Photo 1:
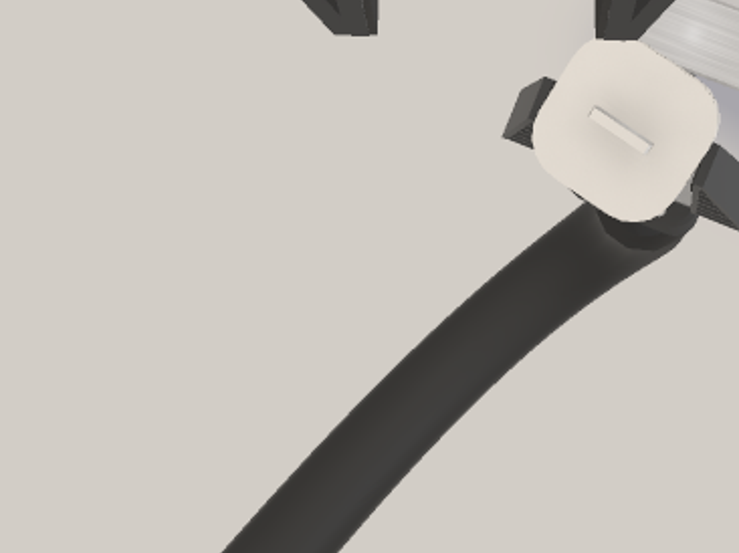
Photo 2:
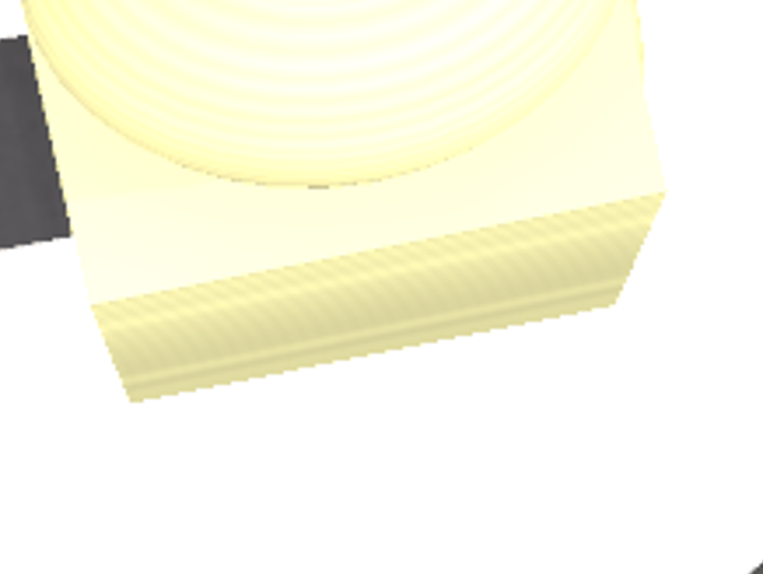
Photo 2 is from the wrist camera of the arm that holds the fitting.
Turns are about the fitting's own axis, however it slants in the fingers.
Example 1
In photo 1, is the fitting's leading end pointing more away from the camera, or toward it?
Toward
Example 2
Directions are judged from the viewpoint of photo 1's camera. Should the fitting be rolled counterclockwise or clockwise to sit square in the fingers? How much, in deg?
12 deg counterclockwise
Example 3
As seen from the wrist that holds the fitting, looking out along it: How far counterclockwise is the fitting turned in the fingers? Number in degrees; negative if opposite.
12
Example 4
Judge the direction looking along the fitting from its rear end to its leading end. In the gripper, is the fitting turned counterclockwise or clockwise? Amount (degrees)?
12 deg counterclockwise
